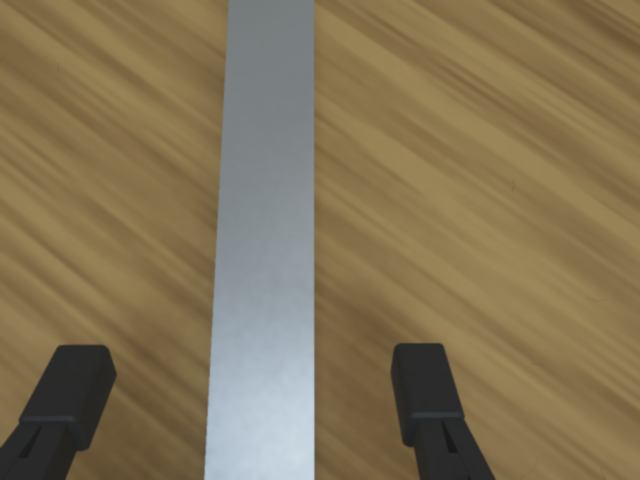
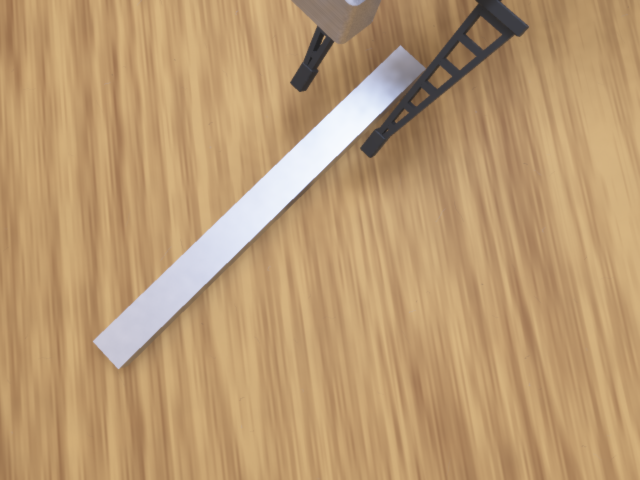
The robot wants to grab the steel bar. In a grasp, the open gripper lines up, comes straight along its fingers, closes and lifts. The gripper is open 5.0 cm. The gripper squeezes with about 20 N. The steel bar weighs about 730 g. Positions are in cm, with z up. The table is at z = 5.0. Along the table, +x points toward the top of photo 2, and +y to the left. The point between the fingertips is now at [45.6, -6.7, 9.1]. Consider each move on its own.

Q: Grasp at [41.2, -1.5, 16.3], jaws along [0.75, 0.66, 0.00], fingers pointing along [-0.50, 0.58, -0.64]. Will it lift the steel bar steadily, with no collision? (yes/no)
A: no

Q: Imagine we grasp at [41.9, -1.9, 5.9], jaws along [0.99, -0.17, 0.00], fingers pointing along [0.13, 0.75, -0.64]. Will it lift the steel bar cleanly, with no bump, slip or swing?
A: No

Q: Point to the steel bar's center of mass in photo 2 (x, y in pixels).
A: [267, 201]

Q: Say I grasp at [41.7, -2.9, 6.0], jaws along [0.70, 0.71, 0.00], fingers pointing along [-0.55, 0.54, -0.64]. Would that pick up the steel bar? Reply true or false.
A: true

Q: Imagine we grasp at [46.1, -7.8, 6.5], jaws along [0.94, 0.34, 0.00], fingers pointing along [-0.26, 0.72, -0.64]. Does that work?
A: No

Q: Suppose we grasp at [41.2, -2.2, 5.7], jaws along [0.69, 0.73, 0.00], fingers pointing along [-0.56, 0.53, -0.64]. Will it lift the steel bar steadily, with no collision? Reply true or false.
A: true
